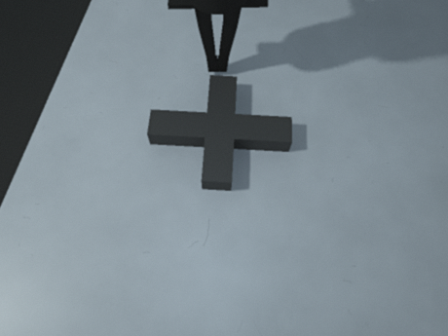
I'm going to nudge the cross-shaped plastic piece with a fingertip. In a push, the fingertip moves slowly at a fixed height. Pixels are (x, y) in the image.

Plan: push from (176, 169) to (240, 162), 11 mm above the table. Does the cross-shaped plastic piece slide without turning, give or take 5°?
No
